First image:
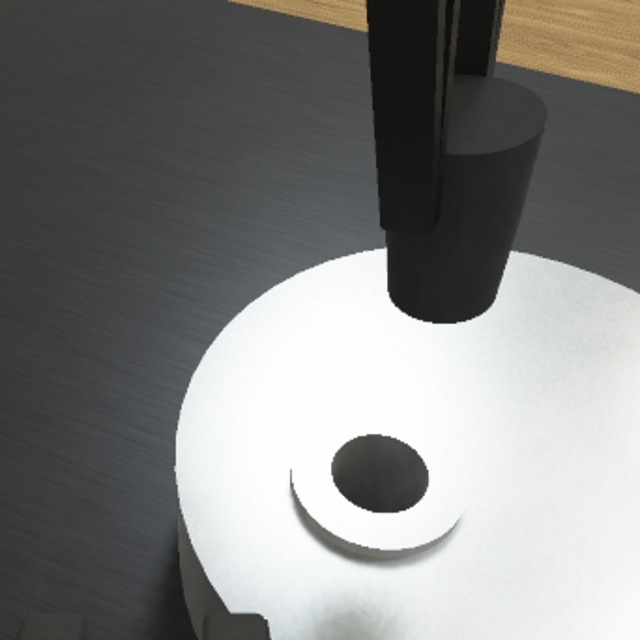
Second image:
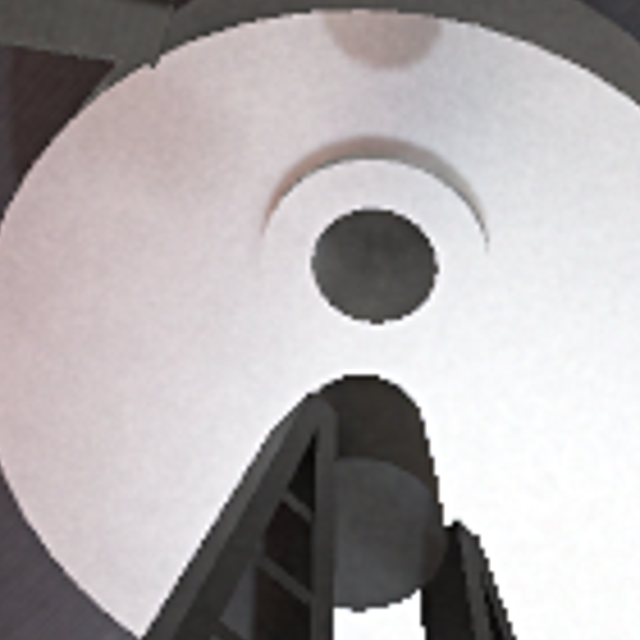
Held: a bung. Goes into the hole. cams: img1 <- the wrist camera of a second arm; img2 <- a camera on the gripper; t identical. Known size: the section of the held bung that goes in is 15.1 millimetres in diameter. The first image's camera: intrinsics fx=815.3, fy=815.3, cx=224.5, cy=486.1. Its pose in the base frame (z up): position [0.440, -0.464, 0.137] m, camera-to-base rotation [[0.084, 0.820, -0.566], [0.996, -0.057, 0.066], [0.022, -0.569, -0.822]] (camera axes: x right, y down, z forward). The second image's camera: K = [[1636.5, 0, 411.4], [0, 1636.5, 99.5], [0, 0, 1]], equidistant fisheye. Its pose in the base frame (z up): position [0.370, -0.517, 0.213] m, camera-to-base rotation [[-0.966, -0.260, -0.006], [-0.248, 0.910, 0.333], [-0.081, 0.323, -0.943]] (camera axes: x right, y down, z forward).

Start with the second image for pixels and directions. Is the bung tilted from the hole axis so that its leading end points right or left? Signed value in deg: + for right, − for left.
-4
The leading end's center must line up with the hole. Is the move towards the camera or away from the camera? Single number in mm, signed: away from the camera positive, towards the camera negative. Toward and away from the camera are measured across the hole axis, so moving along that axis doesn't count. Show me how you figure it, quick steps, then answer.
The second image: leading end at [361, 432], hole at [374, 266]
The first image: leading end at [441, 288], hole at [379, 472]
Let g be the gap along the axis, d the offset away from the second image's camera, and s the offset to the right in the second image
s ≈ 2.7 mm
In the second image it looks 16.9 mm out along the axis: 0.43 g + 0.9 d - 0.01 s = 16.9
In the first image it looks 24.0 mm out along the axis: 0.61 g + 0.36 d + 0.71 s = 24.0
Solving: g = 35.0 mm, d = 2.1 mm
Final answer: -2.1
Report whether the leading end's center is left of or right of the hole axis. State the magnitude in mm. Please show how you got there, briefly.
Leading end at [361, 432], hole at [374, 266]
Gap along the axis ≈ 35.1 mm
Pushed straight in, it lands at [392, 286]
Its miss has a component of 22.1 px right
Scale that way ≈ 8.21 px/mm
Offset = 22.1 / 8.21 = 2.7 mm
Final answer: 2.7 mm right
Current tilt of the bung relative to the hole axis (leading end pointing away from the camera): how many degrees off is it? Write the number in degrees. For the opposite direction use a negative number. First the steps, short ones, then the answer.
If it were straight, the bung would be seen about 31° from end-on
It's seen about 25° from end-on
Its rear end leans 31 - 25 = 6° towards the camera, so its leading end points away from the camera
Final answer: 6
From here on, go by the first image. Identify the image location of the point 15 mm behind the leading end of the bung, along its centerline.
[456, 178]
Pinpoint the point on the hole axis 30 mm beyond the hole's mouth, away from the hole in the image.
[421, 335]
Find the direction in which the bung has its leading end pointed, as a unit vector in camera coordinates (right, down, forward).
[0.10, 0.62, 0.78]
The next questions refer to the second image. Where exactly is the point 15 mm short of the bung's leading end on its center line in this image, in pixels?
[359, 499]
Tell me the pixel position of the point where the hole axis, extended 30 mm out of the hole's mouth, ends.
[345, 385]
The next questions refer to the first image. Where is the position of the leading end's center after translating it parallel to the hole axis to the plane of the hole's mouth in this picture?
[388, 457]
